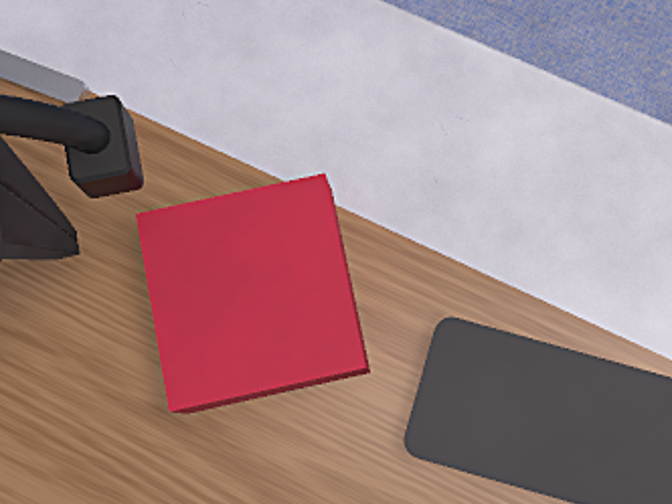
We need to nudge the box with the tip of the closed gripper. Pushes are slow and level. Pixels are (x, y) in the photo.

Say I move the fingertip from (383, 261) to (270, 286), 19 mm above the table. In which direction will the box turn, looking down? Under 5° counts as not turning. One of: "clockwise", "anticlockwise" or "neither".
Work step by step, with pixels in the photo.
In the photo, it goes mostly left.
The center of mass is at (255, 294).
The push's line passes through the center of mass.
Pushing left, through the center of mass, slides it with almost no turn.
Answer: neither
